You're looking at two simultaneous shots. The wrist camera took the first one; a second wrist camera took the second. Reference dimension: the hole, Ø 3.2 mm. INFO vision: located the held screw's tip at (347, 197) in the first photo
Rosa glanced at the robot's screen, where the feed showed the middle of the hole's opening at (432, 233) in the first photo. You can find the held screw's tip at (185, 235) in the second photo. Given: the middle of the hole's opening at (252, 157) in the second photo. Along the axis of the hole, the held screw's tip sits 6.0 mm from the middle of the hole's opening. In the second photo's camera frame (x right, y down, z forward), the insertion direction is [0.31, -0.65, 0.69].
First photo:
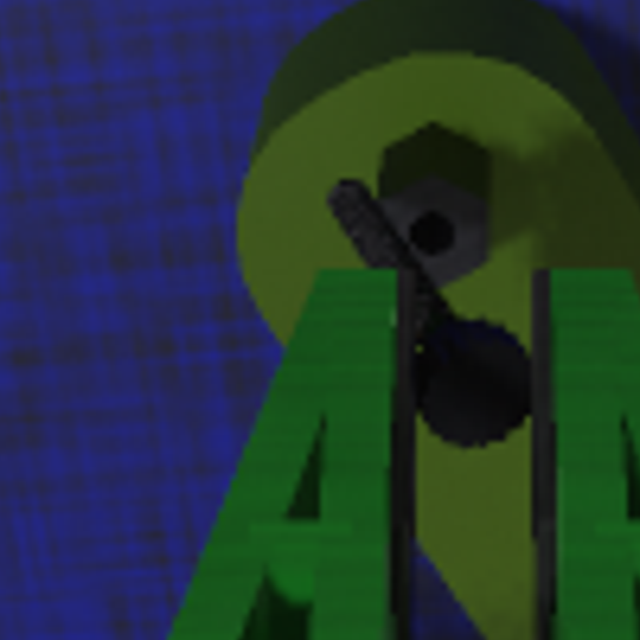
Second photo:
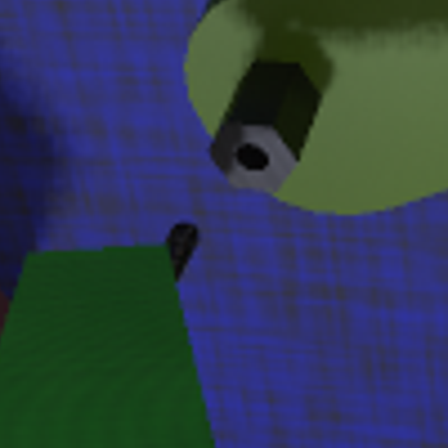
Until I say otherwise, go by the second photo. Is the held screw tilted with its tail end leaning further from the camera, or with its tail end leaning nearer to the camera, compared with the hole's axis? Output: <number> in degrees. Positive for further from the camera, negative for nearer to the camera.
-20.2
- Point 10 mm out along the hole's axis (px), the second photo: (224, 225)
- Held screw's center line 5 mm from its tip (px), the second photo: (174, 255)
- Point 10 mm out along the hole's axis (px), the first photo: (430, 293)
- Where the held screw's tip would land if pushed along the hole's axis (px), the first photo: (351, 163)
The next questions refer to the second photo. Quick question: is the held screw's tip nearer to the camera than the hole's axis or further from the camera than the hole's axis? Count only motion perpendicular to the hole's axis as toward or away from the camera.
Further
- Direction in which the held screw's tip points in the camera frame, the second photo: [0.24, -0.37, 0.90]
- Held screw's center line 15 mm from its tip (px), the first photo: (419, 304)
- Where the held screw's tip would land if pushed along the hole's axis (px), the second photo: (203, 195)
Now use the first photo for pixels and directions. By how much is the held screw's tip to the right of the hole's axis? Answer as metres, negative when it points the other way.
-0.0059
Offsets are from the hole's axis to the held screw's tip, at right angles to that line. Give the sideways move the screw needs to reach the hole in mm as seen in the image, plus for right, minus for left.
+5.9 mm
